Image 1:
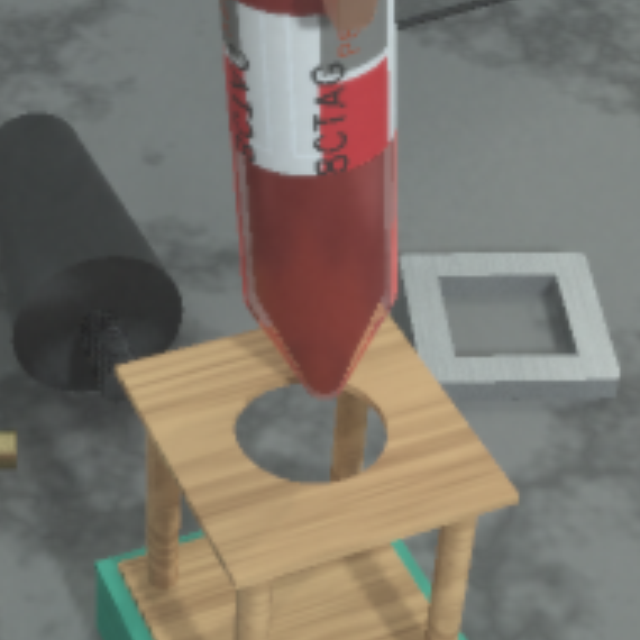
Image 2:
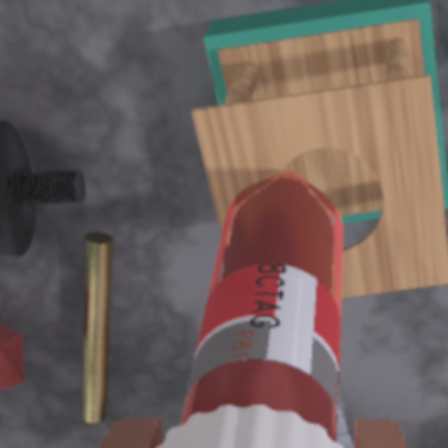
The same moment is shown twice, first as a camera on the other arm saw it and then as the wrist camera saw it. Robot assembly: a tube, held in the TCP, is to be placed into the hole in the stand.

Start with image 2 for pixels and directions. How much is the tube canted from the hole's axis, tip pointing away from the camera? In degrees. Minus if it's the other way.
-5

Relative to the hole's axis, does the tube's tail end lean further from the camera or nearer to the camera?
Further

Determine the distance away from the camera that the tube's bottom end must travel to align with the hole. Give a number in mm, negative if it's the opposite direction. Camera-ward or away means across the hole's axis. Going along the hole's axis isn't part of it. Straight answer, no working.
3.2
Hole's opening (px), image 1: [311, 428]
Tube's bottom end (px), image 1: [324, 386]
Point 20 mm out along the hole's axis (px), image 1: [319, 321]
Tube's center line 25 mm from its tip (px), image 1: [318, 255]
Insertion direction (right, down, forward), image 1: [-0.04, 0.76, 0.65]
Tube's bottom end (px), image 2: [289, 182]
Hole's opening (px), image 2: [327, 202]
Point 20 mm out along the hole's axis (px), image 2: [324, 245]
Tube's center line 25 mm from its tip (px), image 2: [281, 249]
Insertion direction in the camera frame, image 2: [0.00, -0.56, 0.83]
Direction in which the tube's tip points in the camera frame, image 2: [0.01, -0.64, 0.77]
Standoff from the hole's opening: 0.4 mm
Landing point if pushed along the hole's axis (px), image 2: [289, 181]
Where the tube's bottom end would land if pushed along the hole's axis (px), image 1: [324, 388]

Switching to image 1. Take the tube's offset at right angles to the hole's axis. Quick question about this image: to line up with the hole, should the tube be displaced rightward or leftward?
It should be displaced leftward.

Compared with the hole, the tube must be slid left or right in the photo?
Left
